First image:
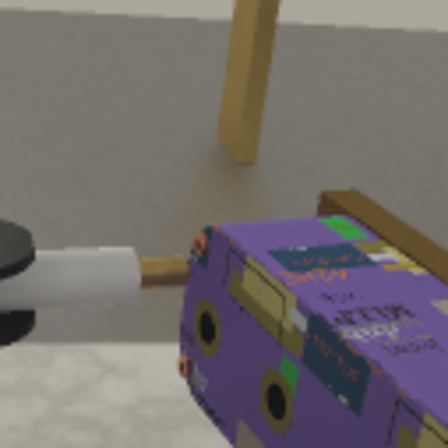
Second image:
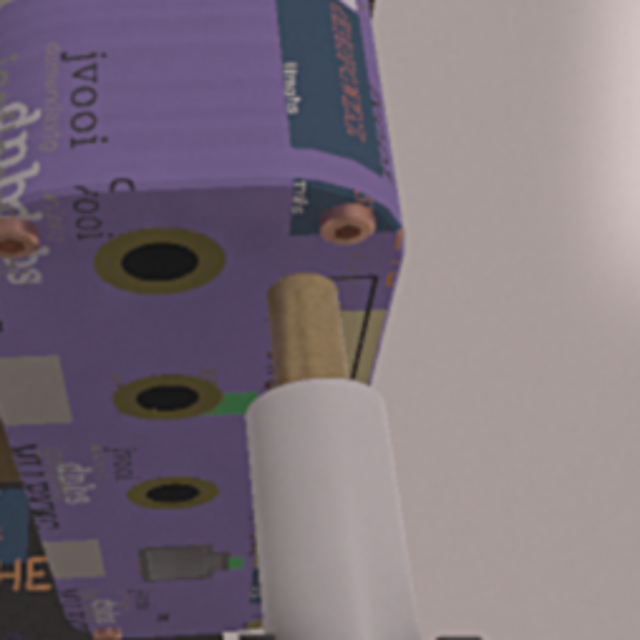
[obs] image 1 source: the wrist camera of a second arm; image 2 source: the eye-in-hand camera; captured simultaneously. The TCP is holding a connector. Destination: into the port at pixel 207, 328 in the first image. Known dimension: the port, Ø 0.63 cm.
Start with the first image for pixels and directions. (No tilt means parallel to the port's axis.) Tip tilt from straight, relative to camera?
2.2° toward the camera.
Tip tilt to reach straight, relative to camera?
2.2° away from the camera.
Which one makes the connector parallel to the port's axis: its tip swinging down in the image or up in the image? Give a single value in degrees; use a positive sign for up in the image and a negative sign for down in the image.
1.8
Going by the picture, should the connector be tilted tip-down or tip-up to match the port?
tip-up
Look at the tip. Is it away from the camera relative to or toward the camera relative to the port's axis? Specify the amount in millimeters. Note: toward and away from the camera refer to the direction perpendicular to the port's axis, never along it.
3 mm toward
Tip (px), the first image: [187, 271]
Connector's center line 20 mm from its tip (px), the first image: [82, 277]
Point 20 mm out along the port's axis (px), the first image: [106, 339]
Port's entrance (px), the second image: [160, 262]
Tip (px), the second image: [300, 284]
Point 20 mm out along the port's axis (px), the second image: [168, 498]
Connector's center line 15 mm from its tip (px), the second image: [321, 462]
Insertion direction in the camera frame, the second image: [-0.06, -0.85, 0.52]
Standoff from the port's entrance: 4 mm
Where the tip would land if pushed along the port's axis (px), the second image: [295, 238]
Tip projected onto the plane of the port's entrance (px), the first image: [207, 269]
